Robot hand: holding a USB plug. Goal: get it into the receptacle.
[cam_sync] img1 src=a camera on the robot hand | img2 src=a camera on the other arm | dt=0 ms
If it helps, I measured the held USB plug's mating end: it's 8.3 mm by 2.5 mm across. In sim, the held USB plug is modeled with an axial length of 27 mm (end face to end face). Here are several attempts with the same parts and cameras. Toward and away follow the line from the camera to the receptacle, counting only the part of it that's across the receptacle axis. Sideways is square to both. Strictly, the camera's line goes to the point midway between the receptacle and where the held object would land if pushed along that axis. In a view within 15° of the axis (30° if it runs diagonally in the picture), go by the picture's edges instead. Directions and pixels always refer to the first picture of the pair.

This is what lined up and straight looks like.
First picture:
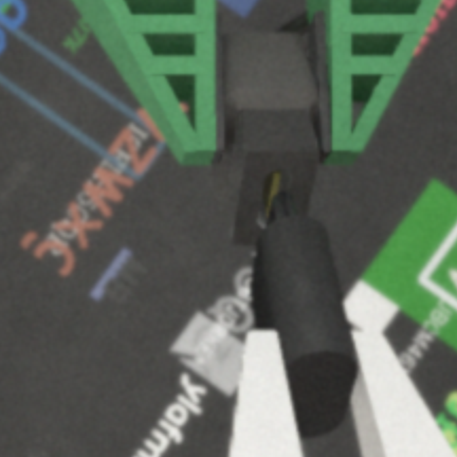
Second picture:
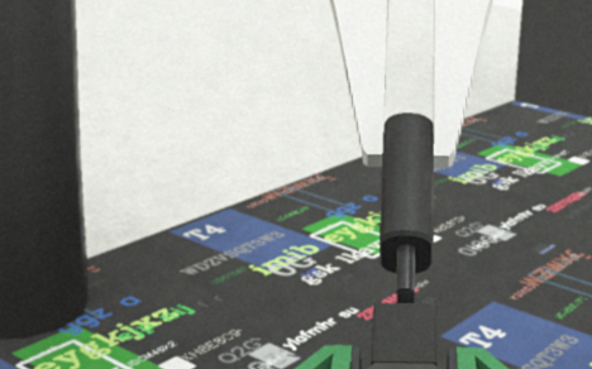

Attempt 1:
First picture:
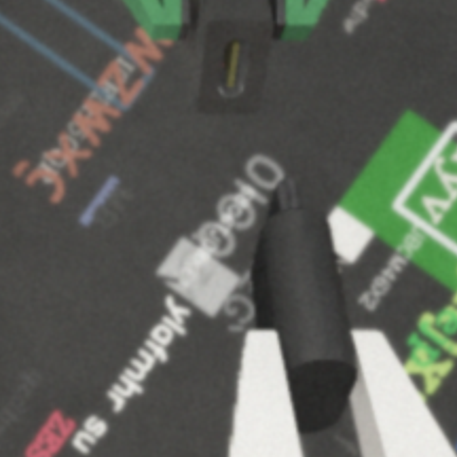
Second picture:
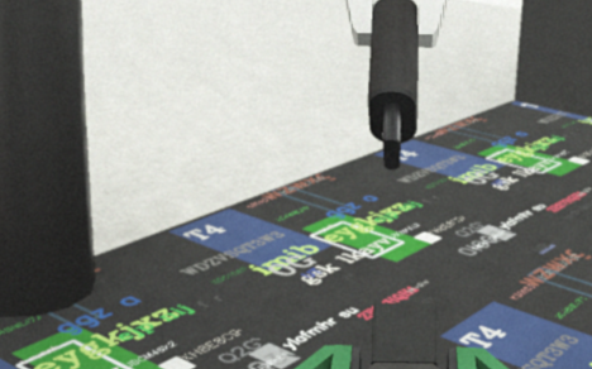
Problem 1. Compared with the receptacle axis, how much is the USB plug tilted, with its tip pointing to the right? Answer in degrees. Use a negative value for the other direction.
+2
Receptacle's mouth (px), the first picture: x=234, y=68

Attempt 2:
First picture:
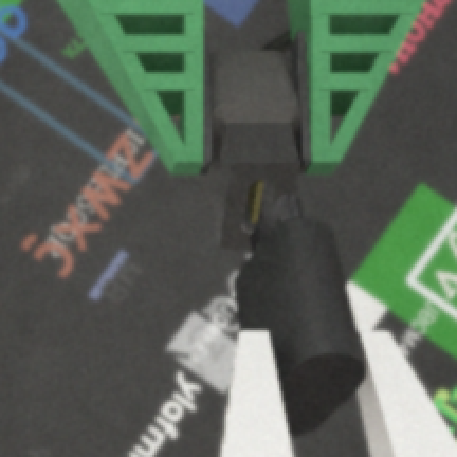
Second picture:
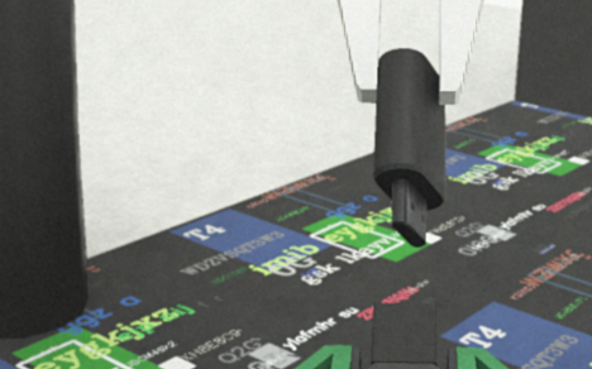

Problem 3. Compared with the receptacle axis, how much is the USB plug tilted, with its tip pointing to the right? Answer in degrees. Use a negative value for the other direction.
0

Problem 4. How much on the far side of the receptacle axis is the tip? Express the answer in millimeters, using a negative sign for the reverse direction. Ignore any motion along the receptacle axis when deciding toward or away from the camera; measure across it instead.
-6.7
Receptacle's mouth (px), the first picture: x=258, y=207

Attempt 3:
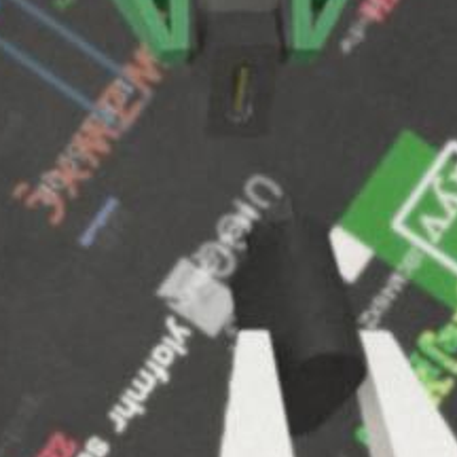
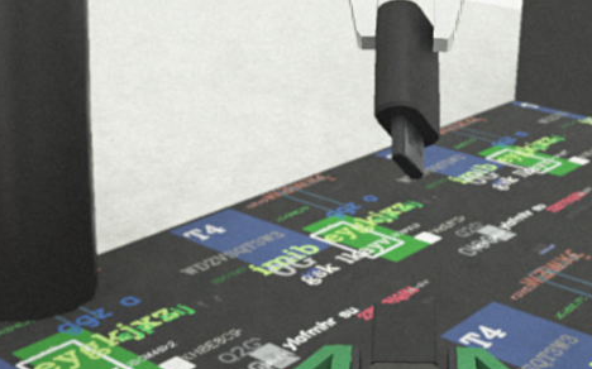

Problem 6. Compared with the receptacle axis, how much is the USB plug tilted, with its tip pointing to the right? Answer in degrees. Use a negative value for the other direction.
-1

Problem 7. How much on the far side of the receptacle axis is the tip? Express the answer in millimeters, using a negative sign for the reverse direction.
+0.2
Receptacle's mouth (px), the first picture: x=241, y=92

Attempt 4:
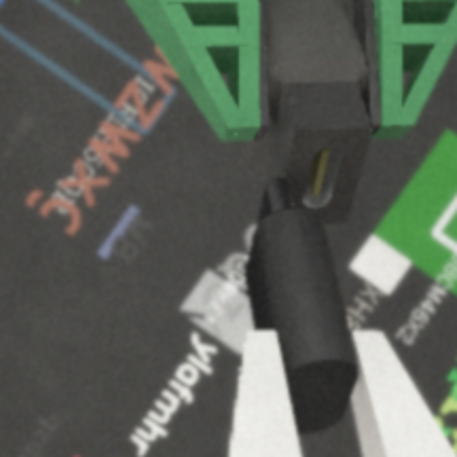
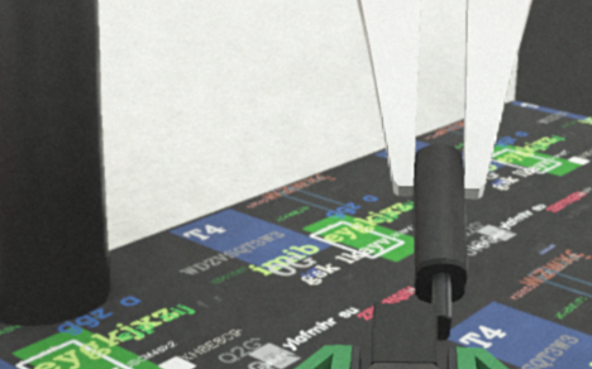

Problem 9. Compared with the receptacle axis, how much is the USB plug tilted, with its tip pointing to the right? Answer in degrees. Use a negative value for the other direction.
0

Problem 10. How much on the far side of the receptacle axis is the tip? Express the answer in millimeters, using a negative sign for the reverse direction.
+1.2
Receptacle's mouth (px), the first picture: x=322, y=178

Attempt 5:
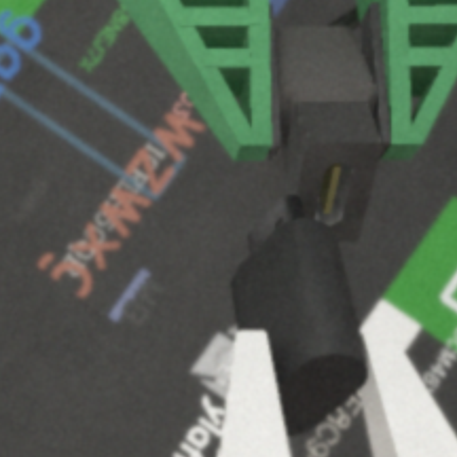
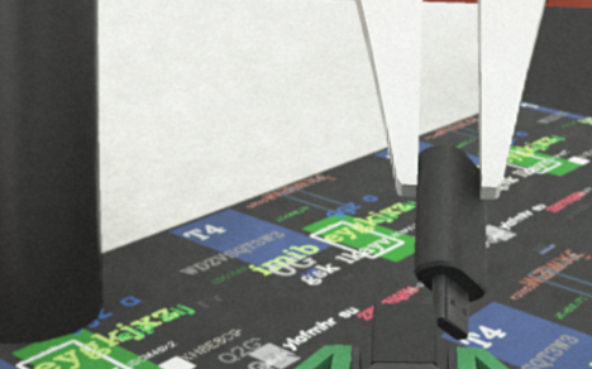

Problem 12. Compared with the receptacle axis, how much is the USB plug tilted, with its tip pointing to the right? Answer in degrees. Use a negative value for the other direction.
+1

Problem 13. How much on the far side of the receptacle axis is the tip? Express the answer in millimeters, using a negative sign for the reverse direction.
+0.7
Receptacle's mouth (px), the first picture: x=333, y=194
